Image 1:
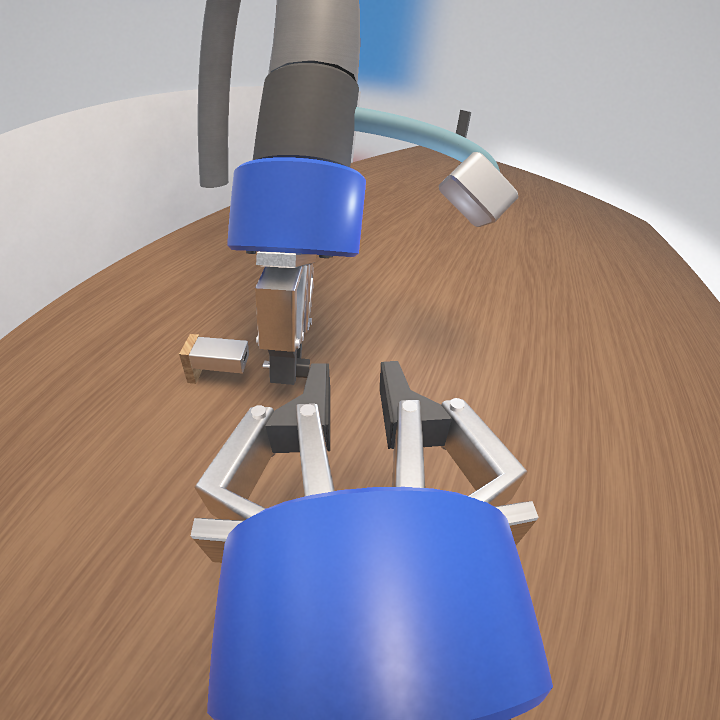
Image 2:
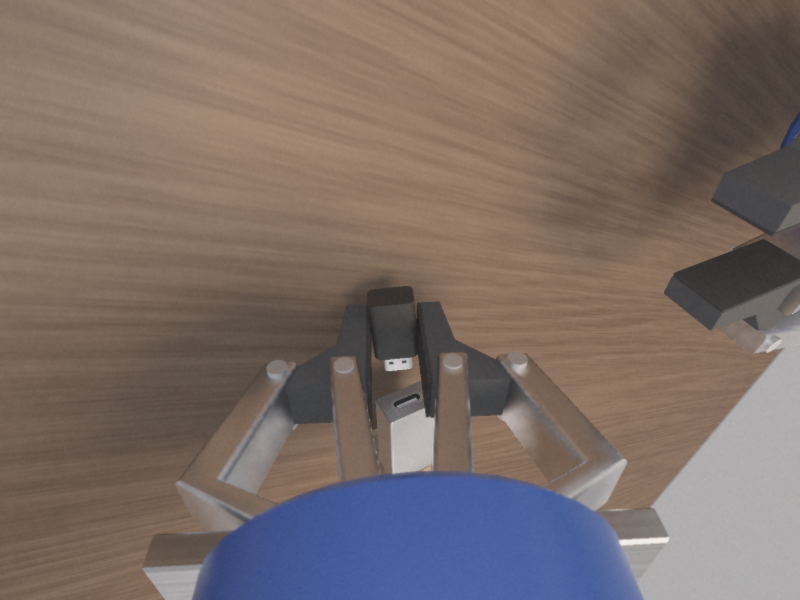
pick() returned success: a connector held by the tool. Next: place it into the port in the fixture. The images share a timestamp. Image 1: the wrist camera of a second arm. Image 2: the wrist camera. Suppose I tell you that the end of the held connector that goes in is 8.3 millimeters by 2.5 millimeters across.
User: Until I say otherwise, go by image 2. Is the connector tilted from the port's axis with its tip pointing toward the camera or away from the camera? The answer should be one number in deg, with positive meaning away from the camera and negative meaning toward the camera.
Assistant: -1
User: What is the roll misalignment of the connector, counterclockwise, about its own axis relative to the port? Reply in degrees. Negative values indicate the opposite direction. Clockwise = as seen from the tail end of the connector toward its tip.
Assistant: -25
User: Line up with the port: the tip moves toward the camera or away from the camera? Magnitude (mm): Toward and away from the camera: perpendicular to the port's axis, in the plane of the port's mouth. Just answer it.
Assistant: 3.9 mm toward
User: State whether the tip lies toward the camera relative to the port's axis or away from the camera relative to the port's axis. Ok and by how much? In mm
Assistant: 3.9 mm away
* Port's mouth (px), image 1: [245, 357]
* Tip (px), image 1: [263, 364]
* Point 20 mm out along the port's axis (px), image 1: [280, 360]
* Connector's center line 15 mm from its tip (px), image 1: [290, 366]
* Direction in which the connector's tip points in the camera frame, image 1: [-0.99, -0.09, -0.14]
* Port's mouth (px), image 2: [407, 400]
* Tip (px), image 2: [398, 367]
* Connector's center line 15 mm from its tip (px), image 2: [393, 328]
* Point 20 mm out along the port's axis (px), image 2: [406, 352]
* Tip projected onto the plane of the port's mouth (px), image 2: [398, 390]
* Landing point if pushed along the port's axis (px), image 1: [246, 362]
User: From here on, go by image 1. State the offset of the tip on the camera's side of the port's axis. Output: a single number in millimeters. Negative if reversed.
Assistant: -3.3
